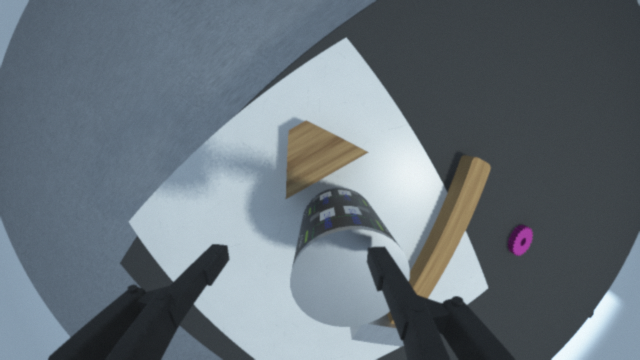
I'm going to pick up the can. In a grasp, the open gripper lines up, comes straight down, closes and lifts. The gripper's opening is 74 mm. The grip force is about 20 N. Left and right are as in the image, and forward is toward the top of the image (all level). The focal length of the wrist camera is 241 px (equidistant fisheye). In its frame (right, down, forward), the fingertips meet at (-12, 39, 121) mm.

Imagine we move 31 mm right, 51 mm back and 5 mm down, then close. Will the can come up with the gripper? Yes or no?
No

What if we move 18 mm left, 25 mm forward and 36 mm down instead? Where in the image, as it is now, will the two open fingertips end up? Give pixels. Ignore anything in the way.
(219, 191) and (331, 192)

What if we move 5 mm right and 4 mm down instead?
(240, 249) and (375, 250)

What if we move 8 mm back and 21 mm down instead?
(241, 248) and (360, 249)

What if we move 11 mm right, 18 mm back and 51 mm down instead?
(268, 243) and (367, 243)

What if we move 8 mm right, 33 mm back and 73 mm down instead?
(272, 248) and (358, 248)

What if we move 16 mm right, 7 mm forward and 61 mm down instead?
(276, 208) and (373, 208)

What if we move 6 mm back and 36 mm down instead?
(247, 236) and (356, 237)

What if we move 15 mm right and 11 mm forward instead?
(254, 236) and (397, 235)
